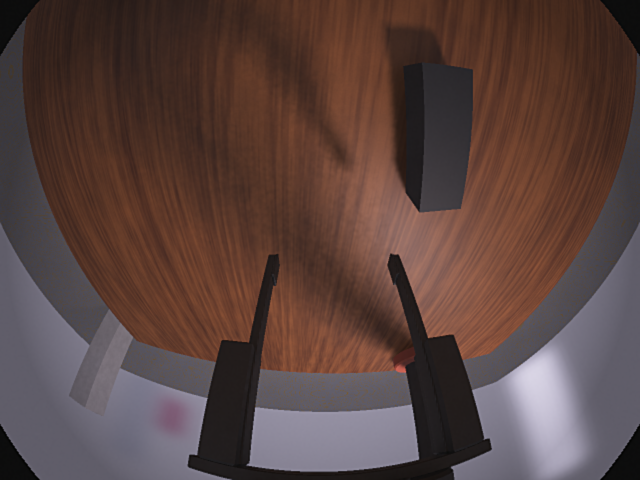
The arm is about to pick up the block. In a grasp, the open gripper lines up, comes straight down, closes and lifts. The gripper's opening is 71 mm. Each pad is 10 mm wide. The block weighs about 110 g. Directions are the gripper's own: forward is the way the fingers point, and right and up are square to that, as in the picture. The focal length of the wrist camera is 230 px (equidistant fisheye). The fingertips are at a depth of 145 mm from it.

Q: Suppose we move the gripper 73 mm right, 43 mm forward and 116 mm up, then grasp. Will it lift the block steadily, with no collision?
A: Yes

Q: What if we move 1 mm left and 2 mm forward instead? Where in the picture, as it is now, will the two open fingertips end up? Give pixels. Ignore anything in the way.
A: (278, 257) and (386, 257)

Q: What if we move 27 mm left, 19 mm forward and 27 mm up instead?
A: (239, 208) and (348, 207)

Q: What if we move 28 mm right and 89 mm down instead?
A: (321, 330) and (396, 327)

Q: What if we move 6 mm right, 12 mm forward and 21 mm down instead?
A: (292, 270) and (387, 269)
